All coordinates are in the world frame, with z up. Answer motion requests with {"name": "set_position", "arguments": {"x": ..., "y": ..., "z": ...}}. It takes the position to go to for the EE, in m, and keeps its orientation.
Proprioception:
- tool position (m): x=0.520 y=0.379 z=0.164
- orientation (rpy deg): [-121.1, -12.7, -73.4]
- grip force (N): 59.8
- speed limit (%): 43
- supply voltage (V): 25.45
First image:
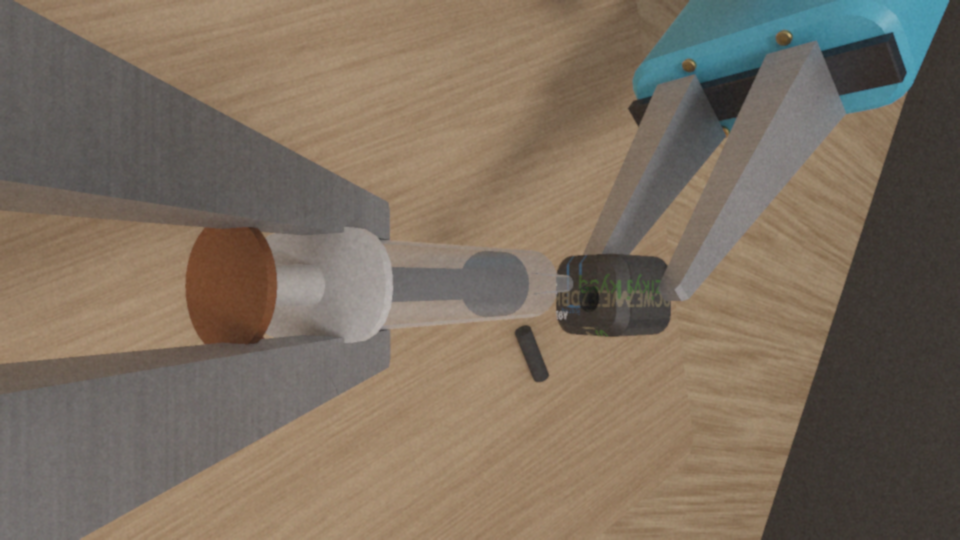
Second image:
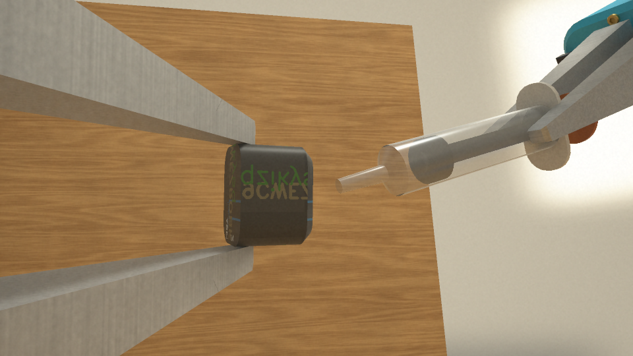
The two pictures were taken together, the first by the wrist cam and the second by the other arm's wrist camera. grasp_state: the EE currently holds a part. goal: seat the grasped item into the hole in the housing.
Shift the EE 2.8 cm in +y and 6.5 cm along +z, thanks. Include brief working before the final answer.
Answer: Now at x=0.520 y=0.379 z=0.164
Move by x=0.000 y=0.028 z=0.065
x: 0.520 + 0.000 = 0.520
y: 0.379 + 0.028 = 0.407
z: 0.164 + 0.065 = 0.229
So: {"name": "set_position", "arguments": {"x": 0.520, "y": 0.407, "z": 0.229}}
